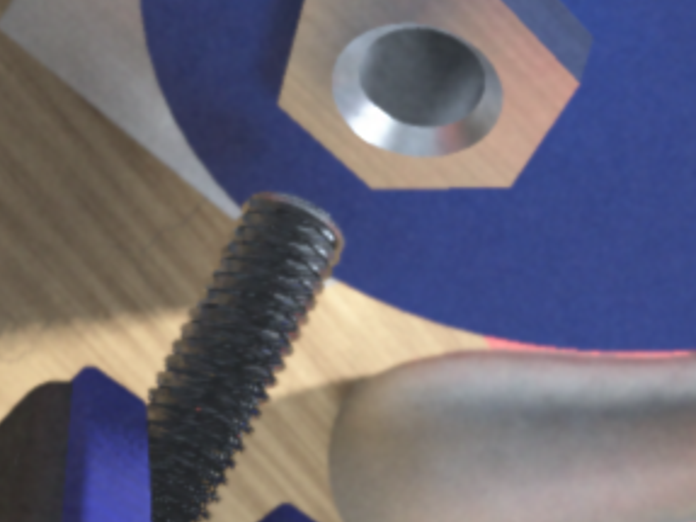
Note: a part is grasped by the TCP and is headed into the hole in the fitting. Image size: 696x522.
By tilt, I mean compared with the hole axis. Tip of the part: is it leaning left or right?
Right.
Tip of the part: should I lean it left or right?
Left.
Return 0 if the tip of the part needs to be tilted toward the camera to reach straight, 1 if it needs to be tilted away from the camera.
1
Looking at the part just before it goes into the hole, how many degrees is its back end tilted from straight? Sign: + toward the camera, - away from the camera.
-10°
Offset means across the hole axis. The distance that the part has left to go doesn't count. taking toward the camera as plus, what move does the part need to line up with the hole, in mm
+8.6 mm
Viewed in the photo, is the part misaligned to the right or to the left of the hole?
Left
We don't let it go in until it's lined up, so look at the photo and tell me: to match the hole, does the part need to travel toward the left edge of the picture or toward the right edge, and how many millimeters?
Toward the right edge, 5.1 mm
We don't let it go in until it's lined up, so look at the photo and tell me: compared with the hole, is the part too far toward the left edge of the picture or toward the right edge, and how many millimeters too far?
Toward the left edge, 5.1 mm
